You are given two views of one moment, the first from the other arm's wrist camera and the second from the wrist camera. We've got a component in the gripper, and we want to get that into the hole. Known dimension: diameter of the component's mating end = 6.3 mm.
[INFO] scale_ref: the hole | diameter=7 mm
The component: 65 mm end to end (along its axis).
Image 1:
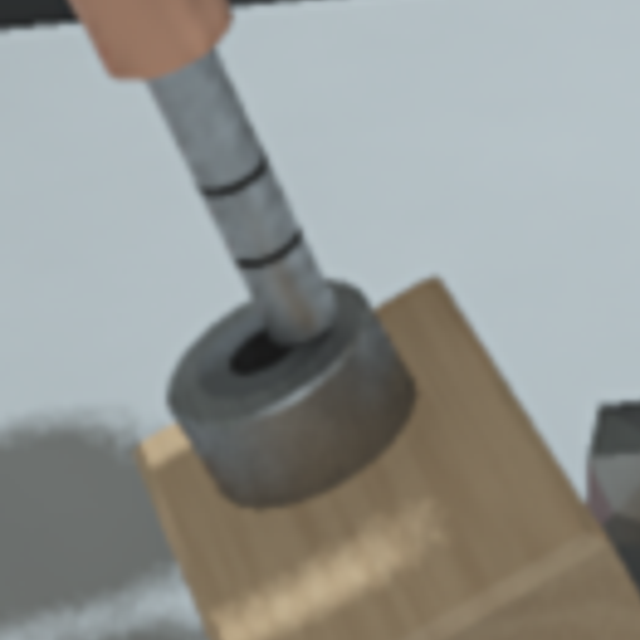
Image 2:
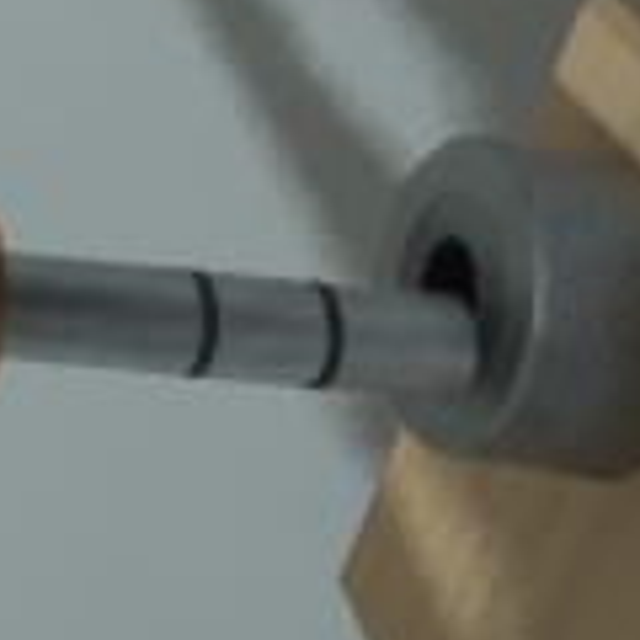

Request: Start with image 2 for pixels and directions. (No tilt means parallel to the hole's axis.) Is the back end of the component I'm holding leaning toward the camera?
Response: Yes.

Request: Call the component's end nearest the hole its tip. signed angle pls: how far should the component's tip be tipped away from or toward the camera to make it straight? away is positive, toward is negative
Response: -2.7°

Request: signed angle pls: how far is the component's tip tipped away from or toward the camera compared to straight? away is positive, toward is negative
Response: +2.7°

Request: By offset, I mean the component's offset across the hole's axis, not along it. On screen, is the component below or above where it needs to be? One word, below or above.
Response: below

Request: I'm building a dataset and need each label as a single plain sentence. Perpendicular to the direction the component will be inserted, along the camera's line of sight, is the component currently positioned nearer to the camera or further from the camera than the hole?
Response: It is positioned nearer to the camera.

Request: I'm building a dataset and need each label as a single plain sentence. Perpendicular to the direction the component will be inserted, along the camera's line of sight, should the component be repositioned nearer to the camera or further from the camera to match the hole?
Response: It should be repositioned further from the camera.

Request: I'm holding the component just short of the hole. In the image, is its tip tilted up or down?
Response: Up

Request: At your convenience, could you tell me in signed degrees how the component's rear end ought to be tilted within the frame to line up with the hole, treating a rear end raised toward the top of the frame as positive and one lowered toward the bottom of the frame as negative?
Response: +3.7°
